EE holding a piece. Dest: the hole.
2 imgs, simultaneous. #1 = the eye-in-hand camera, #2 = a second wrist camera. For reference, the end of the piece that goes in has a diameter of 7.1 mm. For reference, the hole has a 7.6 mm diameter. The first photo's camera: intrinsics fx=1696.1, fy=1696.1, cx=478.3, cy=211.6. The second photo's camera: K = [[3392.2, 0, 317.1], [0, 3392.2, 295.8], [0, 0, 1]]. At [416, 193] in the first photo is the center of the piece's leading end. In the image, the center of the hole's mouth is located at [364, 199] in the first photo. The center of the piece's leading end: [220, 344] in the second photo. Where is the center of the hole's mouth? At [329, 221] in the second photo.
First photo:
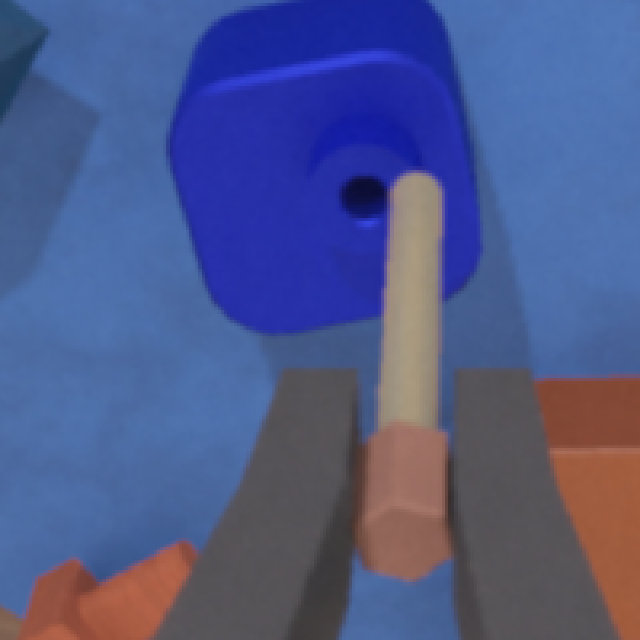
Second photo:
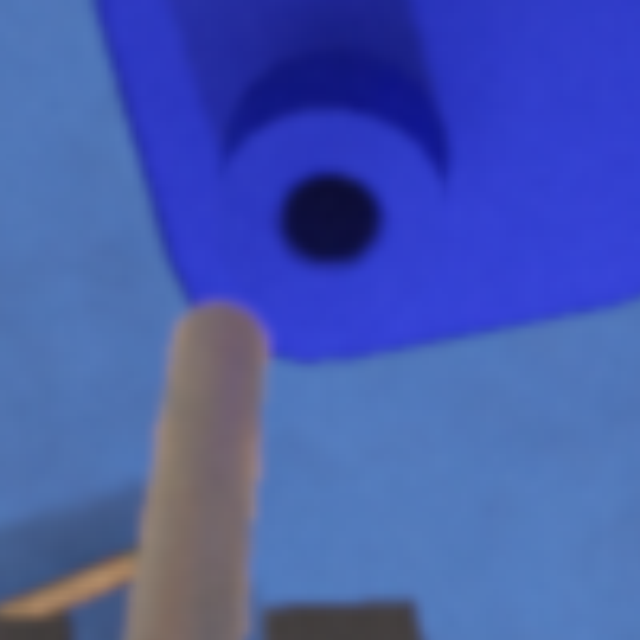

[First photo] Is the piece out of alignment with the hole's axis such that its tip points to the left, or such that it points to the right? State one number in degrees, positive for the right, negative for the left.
2
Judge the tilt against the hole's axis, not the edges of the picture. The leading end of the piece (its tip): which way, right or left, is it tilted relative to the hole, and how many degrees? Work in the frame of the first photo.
Right, 2°
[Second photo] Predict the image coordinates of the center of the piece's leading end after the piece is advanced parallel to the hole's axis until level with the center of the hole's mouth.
[229, 288]
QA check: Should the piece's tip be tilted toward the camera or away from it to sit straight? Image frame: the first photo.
The tip should be tilted 5° away from the camera.
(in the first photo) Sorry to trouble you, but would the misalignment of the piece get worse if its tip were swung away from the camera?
No
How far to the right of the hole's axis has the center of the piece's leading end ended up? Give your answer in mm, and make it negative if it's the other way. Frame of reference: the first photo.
7.8
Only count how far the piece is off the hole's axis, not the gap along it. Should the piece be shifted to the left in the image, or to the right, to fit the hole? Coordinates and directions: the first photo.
It should be shifted to the left.
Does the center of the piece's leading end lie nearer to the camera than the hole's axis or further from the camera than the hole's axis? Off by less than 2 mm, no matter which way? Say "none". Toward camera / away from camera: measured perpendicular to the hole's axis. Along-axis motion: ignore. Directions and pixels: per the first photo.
Nearer
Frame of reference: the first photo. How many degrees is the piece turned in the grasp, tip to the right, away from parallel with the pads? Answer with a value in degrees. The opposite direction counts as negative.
-1
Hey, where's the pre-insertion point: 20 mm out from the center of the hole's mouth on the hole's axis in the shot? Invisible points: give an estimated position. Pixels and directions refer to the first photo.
[361, 258]
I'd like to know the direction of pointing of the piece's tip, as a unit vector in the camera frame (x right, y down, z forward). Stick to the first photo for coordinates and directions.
[-0.01, -0.50, 0.87]
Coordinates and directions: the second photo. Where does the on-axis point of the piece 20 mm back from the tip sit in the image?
[207, 449]
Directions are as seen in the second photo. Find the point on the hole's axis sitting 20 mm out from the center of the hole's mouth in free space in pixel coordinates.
[318, 336]
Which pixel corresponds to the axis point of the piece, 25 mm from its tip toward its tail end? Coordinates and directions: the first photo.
[413, 285]
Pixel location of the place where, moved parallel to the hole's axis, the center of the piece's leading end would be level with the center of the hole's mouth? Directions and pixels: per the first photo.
[416, 166]
